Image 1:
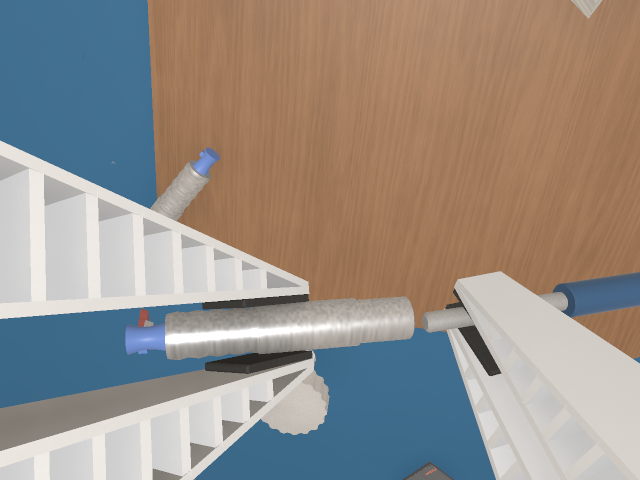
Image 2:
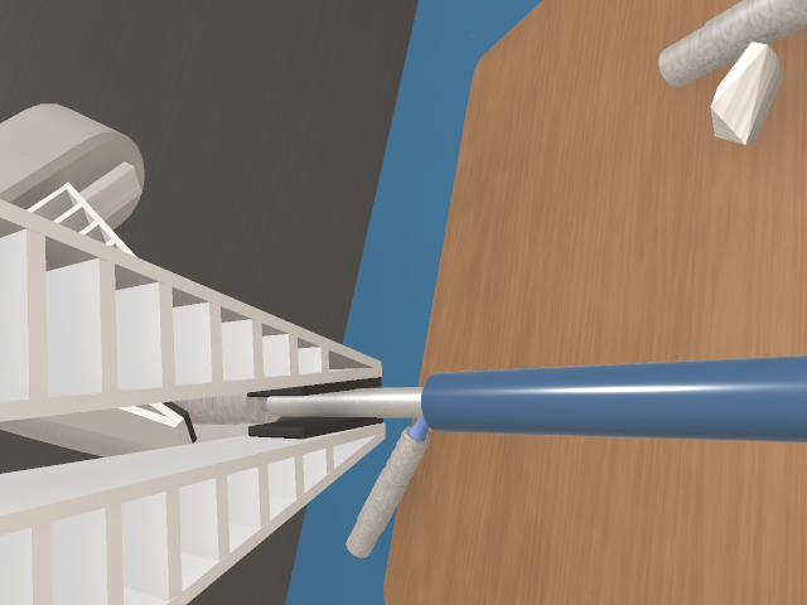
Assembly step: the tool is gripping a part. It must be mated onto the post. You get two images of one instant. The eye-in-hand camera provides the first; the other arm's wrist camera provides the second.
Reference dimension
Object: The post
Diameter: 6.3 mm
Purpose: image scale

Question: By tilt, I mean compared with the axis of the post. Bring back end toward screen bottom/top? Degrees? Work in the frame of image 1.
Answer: Toward screen bottom, 4°

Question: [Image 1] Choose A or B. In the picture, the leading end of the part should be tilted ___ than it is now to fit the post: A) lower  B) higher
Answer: B

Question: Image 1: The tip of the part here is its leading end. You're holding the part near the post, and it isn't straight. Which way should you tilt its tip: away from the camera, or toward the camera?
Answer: away

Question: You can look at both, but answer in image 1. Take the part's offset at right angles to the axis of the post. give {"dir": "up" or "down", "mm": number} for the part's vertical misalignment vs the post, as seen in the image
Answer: {"dir": "up", "mm": 2.4}

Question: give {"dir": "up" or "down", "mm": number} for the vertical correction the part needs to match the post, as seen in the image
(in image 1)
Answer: {"dir": "down", "mm": 2.4}
